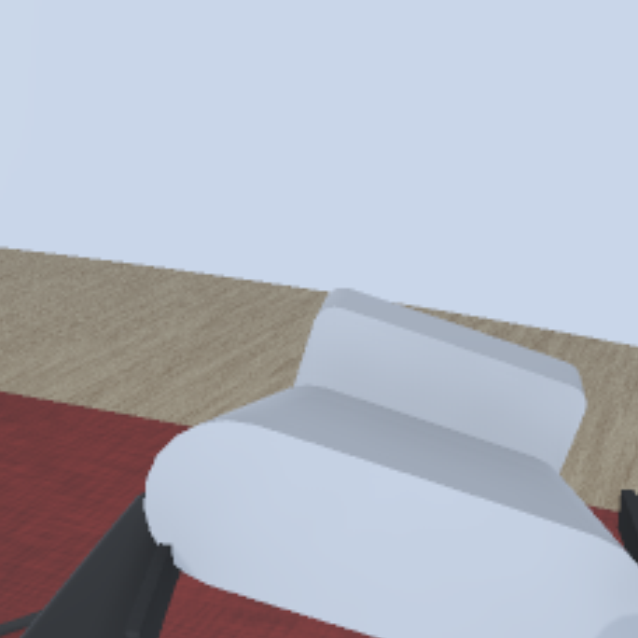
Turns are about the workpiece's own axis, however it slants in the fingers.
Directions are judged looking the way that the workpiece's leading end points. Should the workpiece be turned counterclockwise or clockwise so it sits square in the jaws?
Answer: counterclockwise
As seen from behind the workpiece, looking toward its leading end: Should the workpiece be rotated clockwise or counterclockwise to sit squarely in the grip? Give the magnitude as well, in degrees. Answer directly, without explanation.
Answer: counterclockwise, 18°
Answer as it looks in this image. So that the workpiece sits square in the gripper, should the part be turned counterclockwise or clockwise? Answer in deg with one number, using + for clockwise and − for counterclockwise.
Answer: -18
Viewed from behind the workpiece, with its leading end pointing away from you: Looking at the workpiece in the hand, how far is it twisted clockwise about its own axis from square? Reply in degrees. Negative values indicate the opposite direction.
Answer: 18
